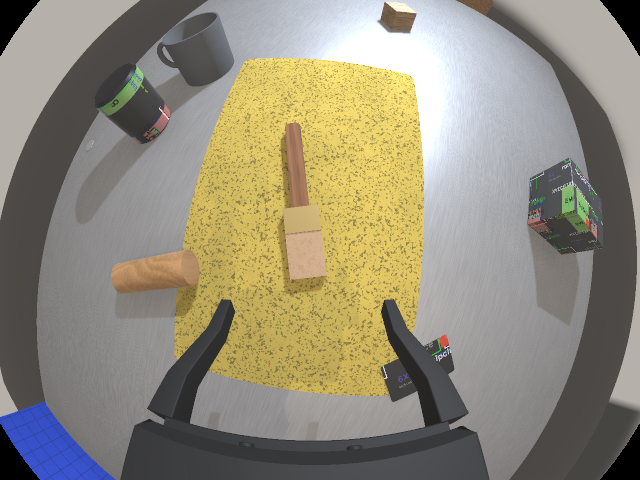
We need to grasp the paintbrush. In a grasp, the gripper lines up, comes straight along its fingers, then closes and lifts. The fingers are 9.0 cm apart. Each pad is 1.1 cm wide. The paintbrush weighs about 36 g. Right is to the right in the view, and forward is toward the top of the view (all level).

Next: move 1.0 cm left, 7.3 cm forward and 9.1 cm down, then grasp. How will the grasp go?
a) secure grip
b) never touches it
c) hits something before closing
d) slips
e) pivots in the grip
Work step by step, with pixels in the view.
Open fingertips: [257, 221] and [345, 220]
Their height above the table: 0.9 cm
Way in: clear.
The fingers overlap it by 1.0 cm from their tips.
Width at the pads: 3.6 cm
Once gripped, the pads press on it about 5° from head-on.
Weight: about 36 g
Center of mass: [300, 204]
The pads can hold that.
Answer: a
